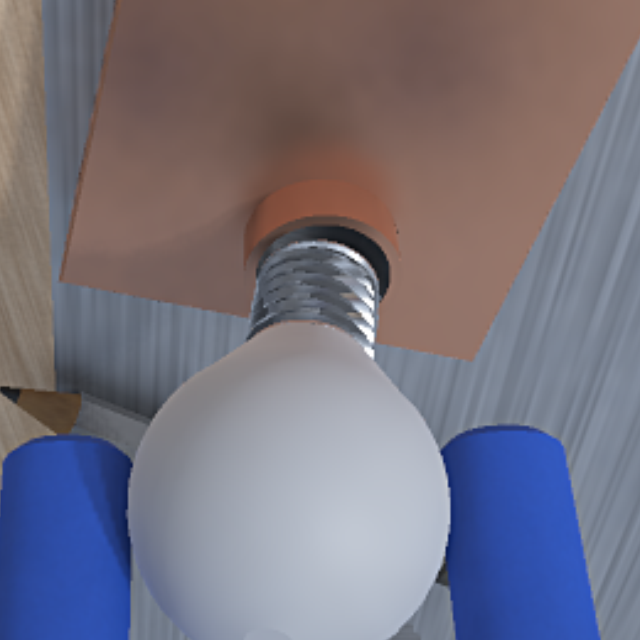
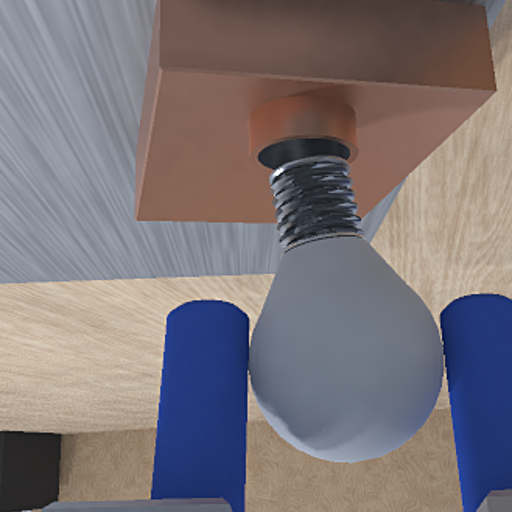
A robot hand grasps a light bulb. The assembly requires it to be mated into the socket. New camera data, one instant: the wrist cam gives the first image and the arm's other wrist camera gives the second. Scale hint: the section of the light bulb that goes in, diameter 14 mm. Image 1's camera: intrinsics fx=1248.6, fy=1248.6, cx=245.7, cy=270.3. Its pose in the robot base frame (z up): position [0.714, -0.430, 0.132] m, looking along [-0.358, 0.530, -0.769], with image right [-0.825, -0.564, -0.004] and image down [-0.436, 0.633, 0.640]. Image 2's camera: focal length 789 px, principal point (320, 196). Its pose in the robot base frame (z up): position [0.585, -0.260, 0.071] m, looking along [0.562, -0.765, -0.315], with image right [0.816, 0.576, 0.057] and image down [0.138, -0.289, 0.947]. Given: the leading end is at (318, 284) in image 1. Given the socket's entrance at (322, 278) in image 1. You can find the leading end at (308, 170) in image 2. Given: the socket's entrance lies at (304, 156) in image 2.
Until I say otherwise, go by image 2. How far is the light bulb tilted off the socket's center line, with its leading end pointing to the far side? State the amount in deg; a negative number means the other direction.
1
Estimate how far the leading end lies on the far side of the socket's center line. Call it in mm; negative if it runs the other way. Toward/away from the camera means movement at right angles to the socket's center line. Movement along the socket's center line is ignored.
1.0
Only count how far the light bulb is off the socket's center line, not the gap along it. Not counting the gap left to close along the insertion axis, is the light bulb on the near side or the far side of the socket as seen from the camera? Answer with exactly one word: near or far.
far
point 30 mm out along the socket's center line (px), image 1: (336, 480)
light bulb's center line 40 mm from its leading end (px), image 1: (277, 580)
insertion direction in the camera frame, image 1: [0.00, -0.64, 0.77]
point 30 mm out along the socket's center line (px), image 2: (314, 338)
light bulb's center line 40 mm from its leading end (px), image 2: (357, 416)
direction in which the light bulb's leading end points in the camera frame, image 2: [-0.19, -0.93, 0.32]
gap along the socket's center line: 2.2 mm
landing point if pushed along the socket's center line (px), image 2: (307, 158)
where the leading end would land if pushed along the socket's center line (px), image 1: (317, 271)
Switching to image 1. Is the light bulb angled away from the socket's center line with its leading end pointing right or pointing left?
right
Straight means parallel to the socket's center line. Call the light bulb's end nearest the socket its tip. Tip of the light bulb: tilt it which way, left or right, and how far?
8° to the left
